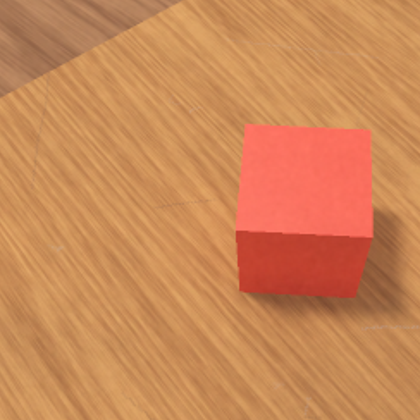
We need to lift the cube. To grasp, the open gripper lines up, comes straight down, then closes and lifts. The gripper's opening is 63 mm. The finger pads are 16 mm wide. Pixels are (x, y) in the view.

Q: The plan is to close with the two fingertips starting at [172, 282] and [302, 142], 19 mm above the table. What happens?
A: It slips out as the fingers close.
